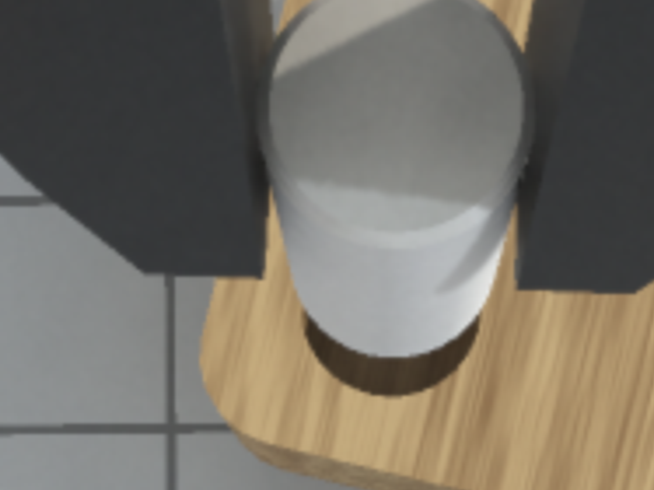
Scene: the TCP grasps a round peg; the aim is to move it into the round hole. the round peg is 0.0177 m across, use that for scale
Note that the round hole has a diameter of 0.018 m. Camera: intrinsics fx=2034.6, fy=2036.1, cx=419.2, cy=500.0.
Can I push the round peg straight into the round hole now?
Yes. It's lined up and straight, so push it straight in.
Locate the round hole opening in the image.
[391, 306]
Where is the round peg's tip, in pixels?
[392, 257]
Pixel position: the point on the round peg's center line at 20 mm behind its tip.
[394, 205]
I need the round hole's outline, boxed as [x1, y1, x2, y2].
[301, 217, 481, 396]
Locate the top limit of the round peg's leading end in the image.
[393, 166]
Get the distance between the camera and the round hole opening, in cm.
20.2 cm
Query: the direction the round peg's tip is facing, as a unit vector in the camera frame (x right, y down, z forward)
[-0.02, 0.08, 1.00]
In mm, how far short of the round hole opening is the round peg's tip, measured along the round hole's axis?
Unclear from nearly end-on: about 23 to 44 mm. A look from the side would settle it.
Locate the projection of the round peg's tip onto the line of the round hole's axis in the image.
[392, 256]
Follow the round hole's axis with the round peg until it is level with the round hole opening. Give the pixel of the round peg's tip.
[391, 306]
